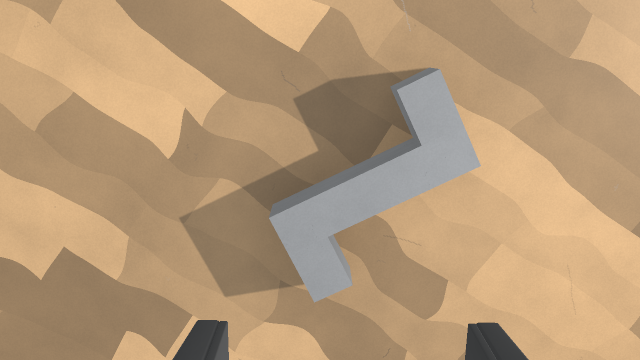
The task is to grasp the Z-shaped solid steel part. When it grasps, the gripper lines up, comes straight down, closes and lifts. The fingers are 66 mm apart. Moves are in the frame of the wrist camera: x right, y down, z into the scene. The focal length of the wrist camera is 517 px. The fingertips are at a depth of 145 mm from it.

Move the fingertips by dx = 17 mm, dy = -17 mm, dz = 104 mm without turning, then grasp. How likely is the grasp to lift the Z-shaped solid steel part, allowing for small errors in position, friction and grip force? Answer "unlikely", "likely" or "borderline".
unlikely

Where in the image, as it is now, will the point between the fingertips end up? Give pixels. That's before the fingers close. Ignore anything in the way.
(370, 245)

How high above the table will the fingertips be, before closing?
10 mm
